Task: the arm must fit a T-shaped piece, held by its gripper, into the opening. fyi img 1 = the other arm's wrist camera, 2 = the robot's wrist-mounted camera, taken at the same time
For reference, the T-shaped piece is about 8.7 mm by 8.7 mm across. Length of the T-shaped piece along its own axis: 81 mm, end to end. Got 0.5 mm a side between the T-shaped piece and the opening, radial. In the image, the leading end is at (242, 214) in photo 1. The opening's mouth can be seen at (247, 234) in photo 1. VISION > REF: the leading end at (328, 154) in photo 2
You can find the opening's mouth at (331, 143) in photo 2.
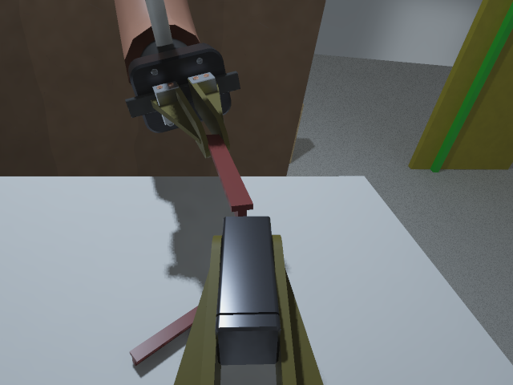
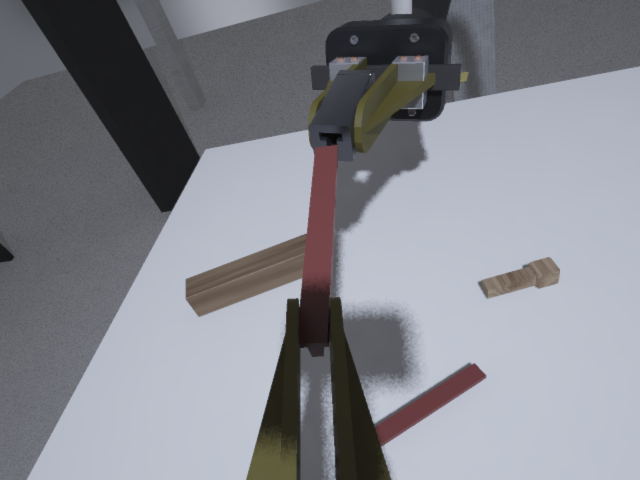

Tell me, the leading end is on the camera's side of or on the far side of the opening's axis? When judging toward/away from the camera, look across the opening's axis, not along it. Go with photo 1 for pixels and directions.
camera's side

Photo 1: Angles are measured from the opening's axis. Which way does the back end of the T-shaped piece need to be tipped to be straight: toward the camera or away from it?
The back end needs to be tipped toward the camera.

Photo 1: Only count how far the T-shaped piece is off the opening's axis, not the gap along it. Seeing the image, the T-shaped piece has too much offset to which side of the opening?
The left

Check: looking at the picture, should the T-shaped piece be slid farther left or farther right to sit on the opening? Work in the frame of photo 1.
Farther right

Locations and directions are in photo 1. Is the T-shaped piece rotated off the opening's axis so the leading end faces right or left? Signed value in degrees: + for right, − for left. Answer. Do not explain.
12

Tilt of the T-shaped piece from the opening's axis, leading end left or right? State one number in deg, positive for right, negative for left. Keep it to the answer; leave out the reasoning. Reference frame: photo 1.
12

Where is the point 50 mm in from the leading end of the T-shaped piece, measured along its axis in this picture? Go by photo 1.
(221, 163)

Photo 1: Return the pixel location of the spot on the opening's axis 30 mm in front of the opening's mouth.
(246, 189)

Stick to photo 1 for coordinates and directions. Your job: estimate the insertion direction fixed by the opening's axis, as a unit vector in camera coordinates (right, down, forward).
[0.03, 0.57, -0.82]

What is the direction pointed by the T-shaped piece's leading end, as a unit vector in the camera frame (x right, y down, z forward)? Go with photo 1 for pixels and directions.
[0.24, 0.47, -0.85]

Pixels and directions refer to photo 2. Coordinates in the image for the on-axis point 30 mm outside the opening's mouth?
(309, 191)

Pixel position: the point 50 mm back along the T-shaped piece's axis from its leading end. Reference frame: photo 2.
(321, 259)

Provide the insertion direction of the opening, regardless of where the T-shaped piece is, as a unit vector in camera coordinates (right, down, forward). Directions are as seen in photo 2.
[0.29, -0.72, 0.63]

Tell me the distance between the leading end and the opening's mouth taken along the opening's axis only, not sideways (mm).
9.8 mm

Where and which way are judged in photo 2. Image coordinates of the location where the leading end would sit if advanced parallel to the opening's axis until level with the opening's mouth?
(334, 140)

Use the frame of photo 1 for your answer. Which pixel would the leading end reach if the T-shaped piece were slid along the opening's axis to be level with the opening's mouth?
(242, 230)
